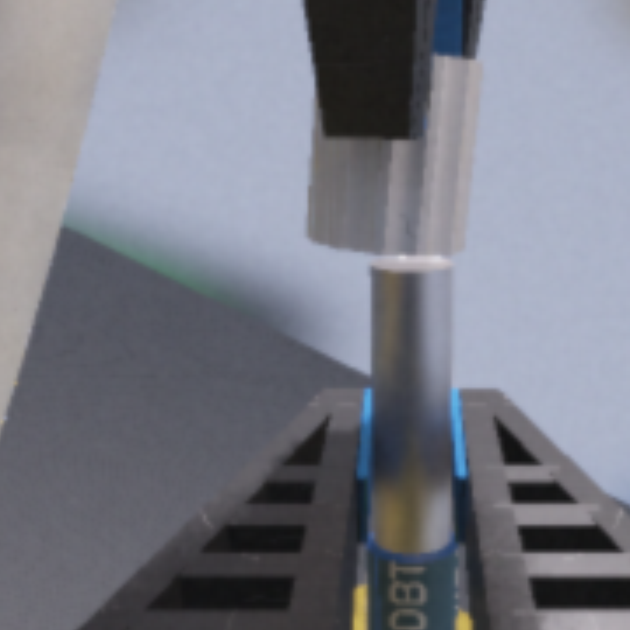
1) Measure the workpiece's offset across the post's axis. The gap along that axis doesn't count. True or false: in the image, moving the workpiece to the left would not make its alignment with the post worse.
False

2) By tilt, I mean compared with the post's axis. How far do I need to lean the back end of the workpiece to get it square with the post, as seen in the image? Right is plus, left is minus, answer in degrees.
-5°

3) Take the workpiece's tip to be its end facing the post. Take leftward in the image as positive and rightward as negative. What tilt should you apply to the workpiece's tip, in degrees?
-5°

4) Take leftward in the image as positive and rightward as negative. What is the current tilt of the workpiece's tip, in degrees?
5°

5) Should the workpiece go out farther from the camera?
Yes

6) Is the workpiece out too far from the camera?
No

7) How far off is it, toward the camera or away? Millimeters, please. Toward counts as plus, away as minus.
+3.8 mm
